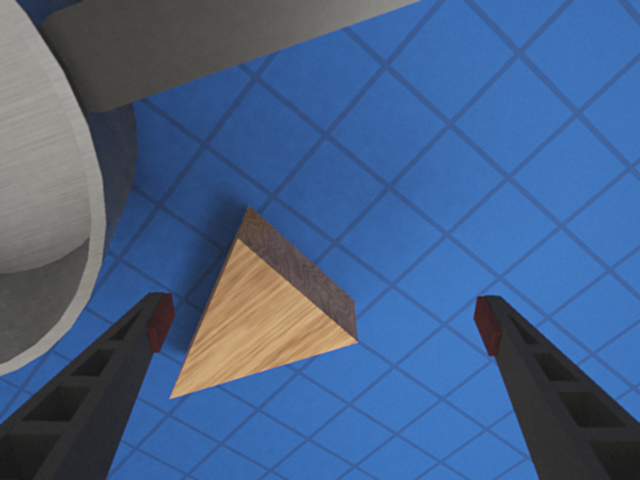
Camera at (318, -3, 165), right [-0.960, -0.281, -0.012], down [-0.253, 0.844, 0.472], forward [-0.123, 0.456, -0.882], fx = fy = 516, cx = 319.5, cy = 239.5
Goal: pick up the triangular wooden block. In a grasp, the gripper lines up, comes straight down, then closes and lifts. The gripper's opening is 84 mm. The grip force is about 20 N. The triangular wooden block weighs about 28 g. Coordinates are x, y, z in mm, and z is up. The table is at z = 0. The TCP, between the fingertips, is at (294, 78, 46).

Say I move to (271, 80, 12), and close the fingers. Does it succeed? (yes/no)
no

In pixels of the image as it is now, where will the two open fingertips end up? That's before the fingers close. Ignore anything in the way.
(267, 265) and (510, 267)

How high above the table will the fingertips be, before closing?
12 mm
